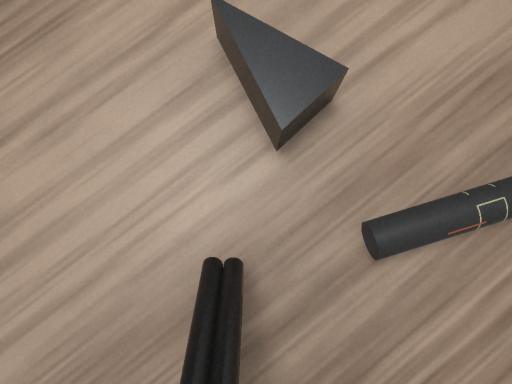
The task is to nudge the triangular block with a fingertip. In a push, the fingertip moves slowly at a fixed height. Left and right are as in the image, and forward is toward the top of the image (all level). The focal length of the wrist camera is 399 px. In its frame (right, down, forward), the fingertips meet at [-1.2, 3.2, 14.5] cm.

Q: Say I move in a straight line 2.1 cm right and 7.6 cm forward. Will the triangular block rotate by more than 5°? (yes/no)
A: yes
